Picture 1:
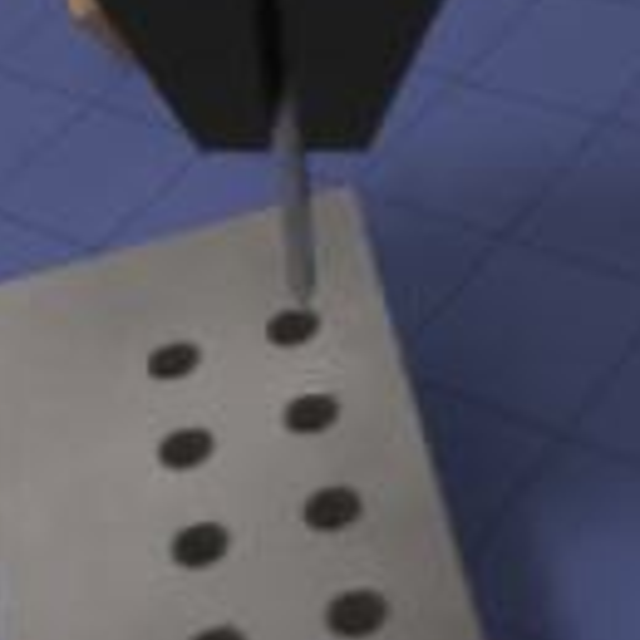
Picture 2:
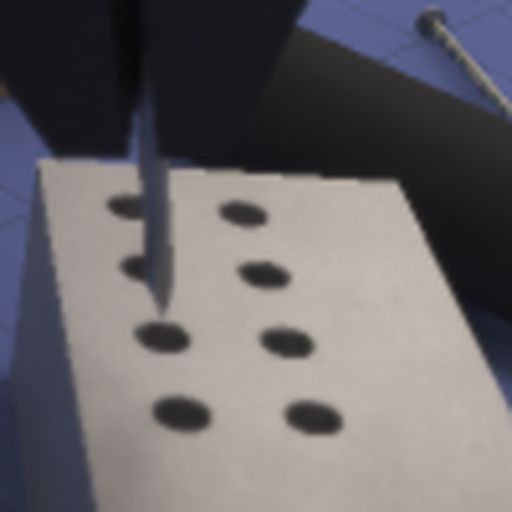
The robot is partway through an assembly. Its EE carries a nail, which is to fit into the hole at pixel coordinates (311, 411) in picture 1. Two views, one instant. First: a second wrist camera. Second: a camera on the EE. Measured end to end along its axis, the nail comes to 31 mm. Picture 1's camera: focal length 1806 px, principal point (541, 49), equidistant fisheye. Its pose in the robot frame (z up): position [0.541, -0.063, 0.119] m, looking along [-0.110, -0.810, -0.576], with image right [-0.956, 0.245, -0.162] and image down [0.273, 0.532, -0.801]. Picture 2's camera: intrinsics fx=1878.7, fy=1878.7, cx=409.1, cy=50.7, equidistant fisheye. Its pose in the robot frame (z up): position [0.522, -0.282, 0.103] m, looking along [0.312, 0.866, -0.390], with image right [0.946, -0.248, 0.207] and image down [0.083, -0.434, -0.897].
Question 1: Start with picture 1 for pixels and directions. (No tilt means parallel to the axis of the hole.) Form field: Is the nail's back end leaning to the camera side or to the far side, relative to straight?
The back end leans 2° to the far side.

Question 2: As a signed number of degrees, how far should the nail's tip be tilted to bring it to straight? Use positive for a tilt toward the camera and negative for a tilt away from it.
-2°
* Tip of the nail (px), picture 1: (303, 315)

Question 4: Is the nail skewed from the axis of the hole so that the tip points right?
No
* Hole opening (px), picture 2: (162, 336)
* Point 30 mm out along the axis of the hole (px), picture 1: (201, 102)
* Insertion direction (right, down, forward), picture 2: [-0.21, 0.90, 0.39]
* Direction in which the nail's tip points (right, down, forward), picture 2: [-0.02, 0.87, 0.49]
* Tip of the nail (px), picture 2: (162, 316)
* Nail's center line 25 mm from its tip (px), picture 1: (286, 28)

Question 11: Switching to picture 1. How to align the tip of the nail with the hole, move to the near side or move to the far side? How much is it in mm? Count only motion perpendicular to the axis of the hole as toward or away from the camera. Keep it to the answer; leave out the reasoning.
Near side, 4.9 mm

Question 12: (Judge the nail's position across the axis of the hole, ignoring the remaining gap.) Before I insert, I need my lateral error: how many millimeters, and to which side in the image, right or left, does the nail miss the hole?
1.9 mm, right

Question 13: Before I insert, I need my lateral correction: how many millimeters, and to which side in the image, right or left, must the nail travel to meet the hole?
1.9 mm, left
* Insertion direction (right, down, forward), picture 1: [0.16, 0.80, 0.58]
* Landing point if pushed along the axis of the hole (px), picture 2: (153, 373)
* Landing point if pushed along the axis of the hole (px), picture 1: (319, 362)
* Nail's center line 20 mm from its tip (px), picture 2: (148, 83)

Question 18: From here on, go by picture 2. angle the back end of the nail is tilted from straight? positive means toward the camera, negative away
+6°

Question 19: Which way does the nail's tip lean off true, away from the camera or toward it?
Away

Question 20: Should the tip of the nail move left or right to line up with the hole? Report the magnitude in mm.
Right, 0.3 mm
